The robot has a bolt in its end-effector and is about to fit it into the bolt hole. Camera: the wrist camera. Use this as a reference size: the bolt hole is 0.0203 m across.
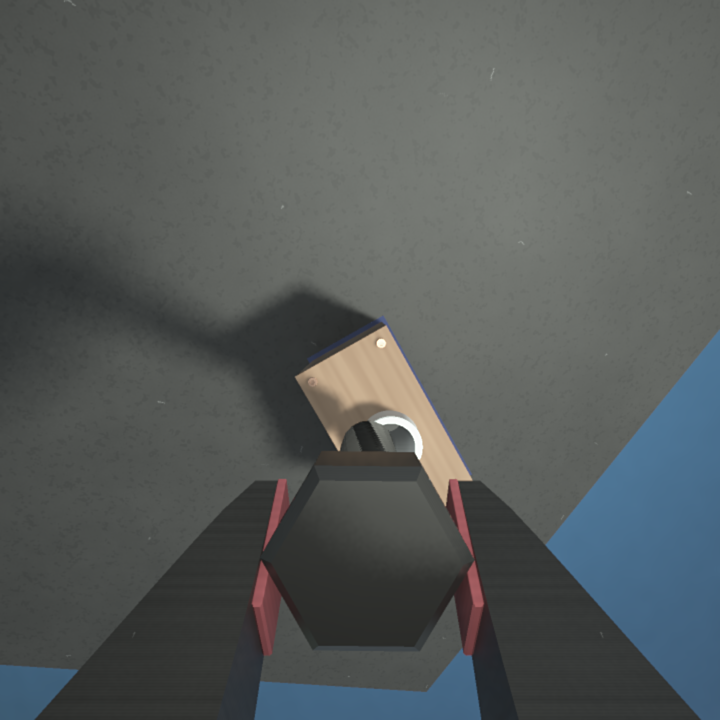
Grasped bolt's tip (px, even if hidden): x=367, y=445
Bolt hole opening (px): x=390, y=447
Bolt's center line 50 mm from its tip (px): x=367, y=476
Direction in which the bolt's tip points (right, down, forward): [0.00, -0.02, 1.00]
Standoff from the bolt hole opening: 10 mm
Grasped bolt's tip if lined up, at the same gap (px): x=392, y=455
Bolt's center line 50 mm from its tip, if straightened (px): x=367, y=493
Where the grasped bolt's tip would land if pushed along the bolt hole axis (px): x=367, y=438

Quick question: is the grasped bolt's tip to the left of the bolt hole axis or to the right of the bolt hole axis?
Left

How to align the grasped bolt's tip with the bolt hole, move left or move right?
Right

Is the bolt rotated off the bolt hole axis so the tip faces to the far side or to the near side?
Far side

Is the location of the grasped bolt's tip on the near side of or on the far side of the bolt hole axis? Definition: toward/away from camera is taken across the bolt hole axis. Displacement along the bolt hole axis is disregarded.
Near side

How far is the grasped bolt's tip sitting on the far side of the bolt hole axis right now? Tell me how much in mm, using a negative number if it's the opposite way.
-5
